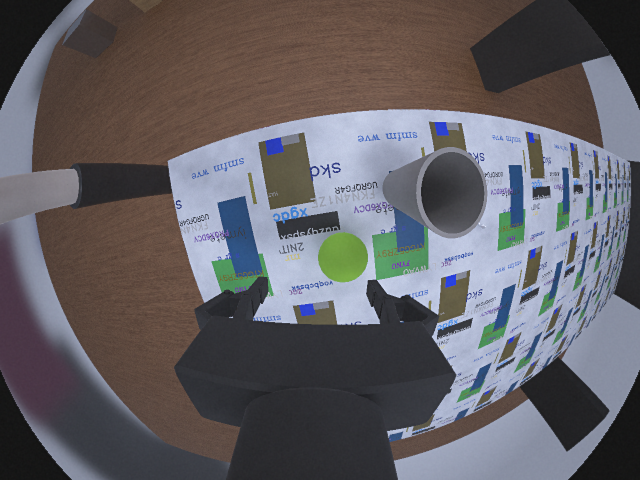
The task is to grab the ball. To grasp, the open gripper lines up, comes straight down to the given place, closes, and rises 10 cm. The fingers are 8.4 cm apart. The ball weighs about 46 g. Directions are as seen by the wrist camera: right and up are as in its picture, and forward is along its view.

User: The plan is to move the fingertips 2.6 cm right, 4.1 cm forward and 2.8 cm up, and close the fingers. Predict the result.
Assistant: It's held firmly, and lifts cleanly.
